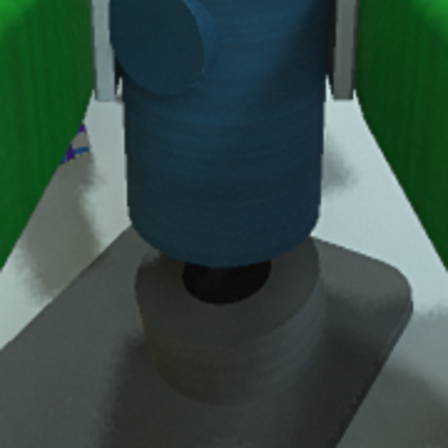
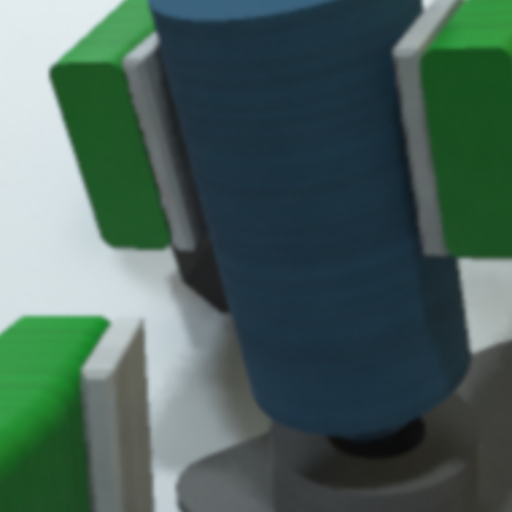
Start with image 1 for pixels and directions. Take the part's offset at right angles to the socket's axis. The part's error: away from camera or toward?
Away from the camera.

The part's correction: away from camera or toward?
Toward the camera.

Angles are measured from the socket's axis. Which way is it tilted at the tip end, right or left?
left

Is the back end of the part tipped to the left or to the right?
right

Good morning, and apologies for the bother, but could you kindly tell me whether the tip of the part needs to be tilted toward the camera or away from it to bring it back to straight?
Away

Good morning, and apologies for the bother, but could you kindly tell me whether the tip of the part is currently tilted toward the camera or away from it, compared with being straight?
Toward

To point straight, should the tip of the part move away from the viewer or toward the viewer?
away
